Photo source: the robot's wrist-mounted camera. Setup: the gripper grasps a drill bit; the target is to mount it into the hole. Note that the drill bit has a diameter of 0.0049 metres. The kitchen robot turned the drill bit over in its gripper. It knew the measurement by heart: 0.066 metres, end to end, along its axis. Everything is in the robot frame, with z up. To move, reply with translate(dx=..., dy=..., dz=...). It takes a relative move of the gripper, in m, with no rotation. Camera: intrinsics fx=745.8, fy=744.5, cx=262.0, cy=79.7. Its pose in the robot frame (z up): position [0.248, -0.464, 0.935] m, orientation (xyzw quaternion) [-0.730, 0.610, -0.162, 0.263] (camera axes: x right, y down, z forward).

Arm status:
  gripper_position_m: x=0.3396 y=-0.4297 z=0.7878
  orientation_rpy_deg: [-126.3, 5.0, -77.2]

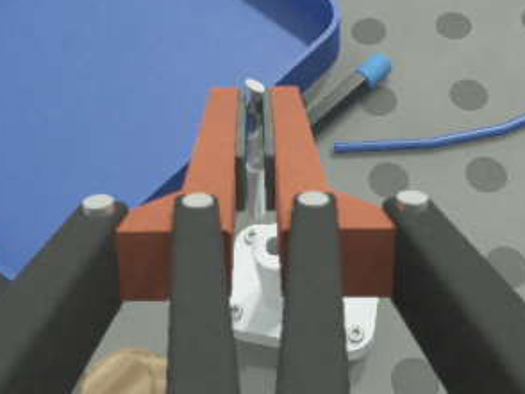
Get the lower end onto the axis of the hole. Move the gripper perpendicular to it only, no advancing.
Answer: translate(dx=-0.0063, dy=-0.0064, dz=0.0000)
